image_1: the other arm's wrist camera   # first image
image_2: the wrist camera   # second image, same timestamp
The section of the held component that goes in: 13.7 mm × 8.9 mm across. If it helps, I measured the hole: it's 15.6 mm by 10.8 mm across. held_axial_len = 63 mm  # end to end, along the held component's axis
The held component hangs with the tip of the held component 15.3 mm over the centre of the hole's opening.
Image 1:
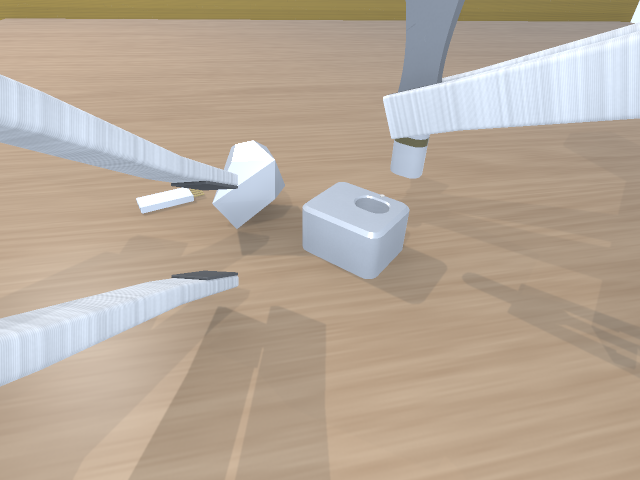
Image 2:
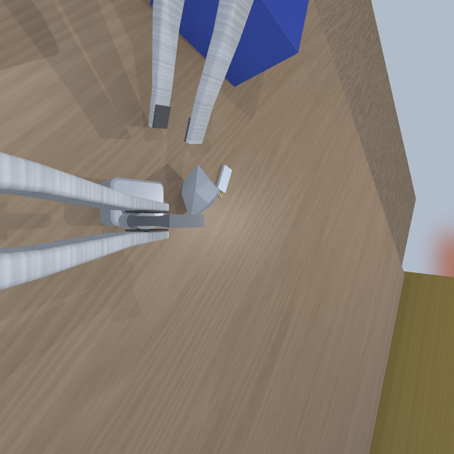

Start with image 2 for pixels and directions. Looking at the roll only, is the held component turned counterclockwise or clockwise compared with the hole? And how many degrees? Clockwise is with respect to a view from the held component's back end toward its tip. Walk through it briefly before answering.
Across its tip, its midline runs from [128, 214] to [128, 227]
Matched to the hole, that would run from [128, 214] to [129, 227]
So it's rolled about 1° clockwise
Answer: clockwise, 1 degree

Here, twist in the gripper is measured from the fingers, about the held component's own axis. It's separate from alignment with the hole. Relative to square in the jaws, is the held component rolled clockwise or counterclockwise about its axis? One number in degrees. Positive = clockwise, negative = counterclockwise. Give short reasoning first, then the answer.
Across its tip, its midline runs from [128, 214] to [128, 227]
Square in the fingers, that would run from [128, 214] to [128, 227]
So it's rolled about 0°
Answer: 0

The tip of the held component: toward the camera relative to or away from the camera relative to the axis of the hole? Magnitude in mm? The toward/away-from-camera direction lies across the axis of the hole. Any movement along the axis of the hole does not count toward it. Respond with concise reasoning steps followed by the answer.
Image 2: tip at [128, 221], hole at [133, 209]
Image 1: tip at [405, 172], hole at [372, 204]
Let g be the gap along the axis, d the offset away from image 2's camera, and s the offset downward in image 2
s ≈ 7.7 mm
In image 2 it looks -3.3 mm out along the axis: 0.4 g + 0.91 d - 0.05 s = -3.3
In image 1 it looks 14.7 mm out along the axis: 0.86 g + 0.21 d + 0.46 s = 14.7
Solving: g = 15.4 mm, d = -10.0 mm
Answer: toward, 10.0 mm
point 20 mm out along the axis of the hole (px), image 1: [377, 162]
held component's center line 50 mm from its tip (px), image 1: [427, 40]
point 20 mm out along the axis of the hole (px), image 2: [146, 208]
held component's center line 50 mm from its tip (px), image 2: [172, 221]
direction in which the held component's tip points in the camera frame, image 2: [-0.69, -0.01, 0.73]
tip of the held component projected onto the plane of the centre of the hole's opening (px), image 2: [119, 221]
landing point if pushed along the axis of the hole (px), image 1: [400, 203]

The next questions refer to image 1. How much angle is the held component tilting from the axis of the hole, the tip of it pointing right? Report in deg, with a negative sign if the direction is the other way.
0
